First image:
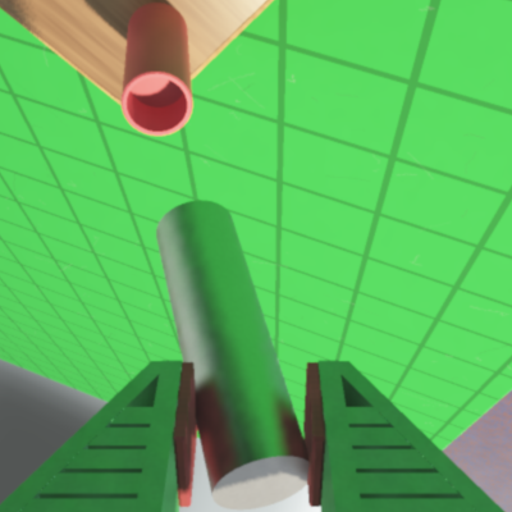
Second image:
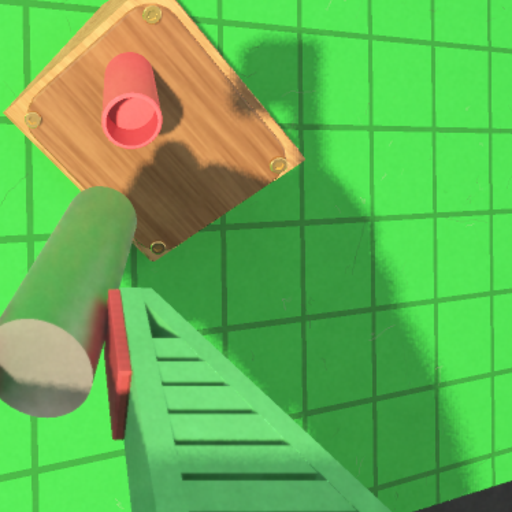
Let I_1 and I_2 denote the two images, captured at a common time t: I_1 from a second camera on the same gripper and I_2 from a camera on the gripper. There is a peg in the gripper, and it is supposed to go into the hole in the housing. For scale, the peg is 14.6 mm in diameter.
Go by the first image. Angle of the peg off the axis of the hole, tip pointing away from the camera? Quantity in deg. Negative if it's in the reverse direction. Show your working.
Tip at (194, 229)
50 mm back along its center line: (260, 473)
If it were straight, that would be at (208, 453)
The difference has a component of 29.3 px away from the camera
At about 4.47 px/mm, that's 29.3 / 4.47 = 6.6 mm
Its tail end leans asin(6.6 / 50) = 8° that way, so its tip points towards the camera
Answer: -8
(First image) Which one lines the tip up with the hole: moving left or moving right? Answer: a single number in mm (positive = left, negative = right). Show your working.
Tip at (194, 229), hole at (157, 105)
Gap along the axis ≈ 53.5 mm
Pushed straight in, it lands at (187, 97)
Its miss has a component of 30.2 px right
Scale that way ≈ 4.15 px/mm
Offset = 30.2 / 4.15 = 7.3 mm
Answer: 7.3
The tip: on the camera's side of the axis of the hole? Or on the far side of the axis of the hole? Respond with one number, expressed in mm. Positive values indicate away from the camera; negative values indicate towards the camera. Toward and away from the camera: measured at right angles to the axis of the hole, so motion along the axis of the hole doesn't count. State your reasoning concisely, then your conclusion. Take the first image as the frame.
The first image: tip at (194, 229), hole at (157, 105)
The second image: tip at (101, 219), hole at (131, 122)
Let g be the gap along the axis, d the offset away from the first image's camera, and s the offset to the right in the first image
s ≈ 7.3 mm
In the first image it looks 22.5 mm out along the axis: 0.46 g + 0.89 d - 0.04 s = 22.5
In the second image it looks 19.5 mm out along the axis: 0.35 g - 0.92 d - 0.16 s = 19.5
Solving: g = 53.6 mm, d = -2.1 mm
Answer: -2.1
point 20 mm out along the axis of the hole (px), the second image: (133, 149)
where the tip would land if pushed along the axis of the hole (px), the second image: (105, 126)
